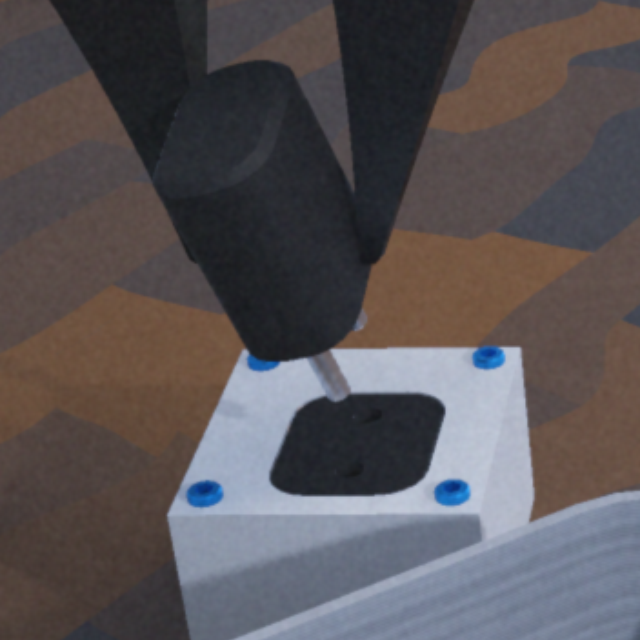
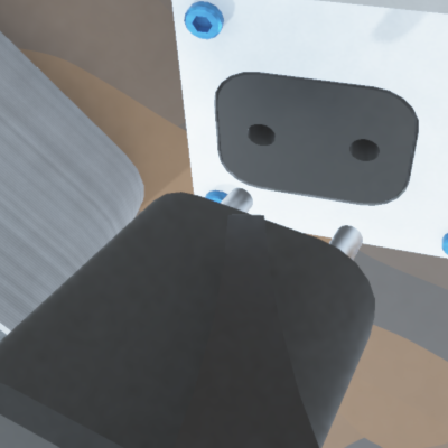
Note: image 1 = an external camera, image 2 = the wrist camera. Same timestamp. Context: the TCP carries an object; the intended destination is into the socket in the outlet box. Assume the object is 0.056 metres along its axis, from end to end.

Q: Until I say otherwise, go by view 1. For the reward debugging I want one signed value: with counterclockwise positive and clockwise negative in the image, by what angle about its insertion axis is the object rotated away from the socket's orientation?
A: -2°

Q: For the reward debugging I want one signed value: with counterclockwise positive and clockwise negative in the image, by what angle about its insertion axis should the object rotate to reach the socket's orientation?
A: 2°

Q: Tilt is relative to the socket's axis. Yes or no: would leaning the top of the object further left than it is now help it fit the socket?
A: no

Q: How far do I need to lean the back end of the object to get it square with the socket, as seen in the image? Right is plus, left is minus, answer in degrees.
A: 17°

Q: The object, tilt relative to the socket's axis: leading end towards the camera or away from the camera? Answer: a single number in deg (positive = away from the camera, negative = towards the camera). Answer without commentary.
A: +8

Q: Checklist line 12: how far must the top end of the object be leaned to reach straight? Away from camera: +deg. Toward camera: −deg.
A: 8°

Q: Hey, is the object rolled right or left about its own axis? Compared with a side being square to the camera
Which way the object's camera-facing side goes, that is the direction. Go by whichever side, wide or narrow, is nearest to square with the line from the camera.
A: left
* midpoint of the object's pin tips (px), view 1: [349, 359]
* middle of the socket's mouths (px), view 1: [359, 441]
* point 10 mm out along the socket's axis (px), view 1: [352, 395]
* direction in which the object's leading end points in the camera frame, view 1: [0.28, 0.72, 0.63]
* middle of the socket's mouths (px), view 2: [312, 142]
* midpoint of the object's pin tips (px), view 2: [295, 215]
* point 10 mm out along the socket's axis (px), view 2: [302, 181]
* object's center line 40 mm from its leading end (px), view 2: [164, 396]
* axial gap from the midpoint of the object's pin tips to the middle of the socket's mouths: 17.6 mm
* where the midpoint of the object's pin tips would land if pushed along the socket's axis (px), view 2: [313, 143]
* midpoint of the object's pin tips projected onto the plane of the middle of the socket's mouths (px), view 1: [360, 441]

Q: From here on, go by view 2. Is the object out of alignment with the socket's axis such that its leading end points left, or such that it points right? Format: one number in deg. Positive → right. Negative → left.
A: +14

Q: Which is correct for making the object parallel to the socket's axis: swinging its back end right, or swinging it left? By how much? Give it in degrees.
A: right, 14 degrees

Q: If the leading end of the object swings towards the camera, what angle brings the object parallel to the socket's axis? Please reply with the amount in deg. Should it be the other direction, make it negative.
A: +12

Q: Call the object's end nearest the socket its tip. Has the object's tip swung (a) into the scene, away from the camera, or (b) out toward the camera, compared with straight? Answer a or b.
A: a
